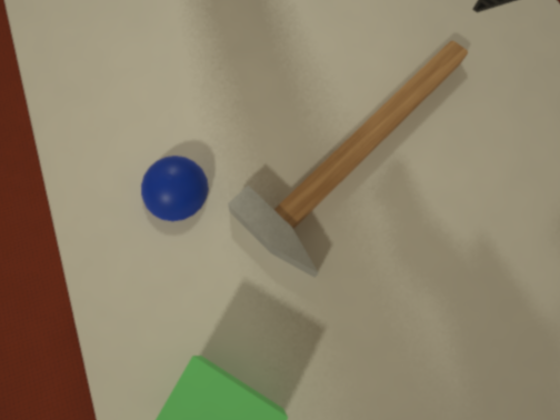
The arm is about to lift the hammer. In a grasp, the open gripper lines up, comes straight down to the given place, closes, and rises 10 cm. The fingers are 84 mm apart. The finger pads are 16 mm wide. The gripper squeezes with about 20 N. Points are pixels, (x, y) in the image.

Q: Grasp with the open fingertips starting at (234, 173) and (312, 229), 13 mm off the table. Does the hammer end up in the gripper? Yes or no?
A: Yes
